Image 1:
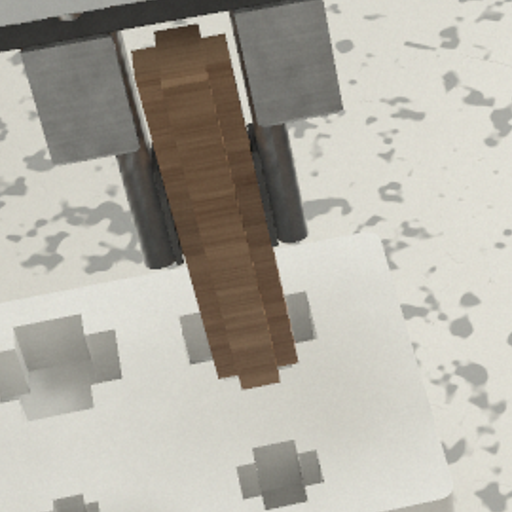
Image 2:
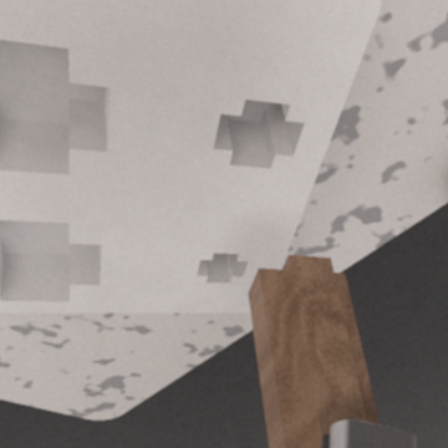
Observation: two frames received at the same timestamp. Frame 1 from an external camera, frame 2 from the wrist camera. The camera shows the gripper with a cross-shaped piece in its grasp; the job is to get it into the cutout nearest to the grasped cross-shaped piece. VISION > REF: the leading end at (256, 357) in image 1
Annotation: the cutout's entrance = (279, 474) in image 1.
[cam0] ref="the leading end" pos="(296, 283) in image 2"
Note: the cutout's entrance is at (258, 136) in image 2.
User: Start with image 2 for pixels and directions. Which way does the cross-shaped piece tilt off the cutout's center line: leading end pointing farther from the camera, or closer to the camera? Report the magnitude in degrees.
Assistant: 1° closer
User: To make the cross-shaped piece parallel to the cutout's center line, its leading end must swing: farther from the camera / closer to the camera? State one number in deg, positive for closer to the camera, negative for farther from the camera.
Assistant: -1
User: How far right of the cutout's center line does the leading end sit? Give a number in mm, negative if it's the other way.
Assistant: 1.1
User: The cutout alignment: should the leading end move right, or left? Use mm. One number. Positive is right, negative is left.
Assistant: -1.1
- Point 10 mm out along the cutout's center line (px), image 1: (274, 447)
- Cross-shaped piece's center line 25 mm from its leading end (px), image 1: (235, 275)
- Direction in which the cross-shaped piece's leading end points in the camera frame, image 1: [0.06, 0.66, 0.75]
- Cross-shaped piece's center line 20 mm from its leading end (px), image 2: (313, 373)
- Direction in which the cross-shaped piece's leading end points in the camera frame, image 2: [-0.18, -0.84, 0.52]
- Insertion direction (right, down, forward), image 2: [-0.21, -0.82, 0.54]
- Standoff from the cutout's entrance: 42.2 mm
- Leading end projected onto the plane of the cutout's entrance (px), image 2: (263, 136)
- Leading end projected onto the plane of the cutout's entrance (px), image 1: (280, 478)
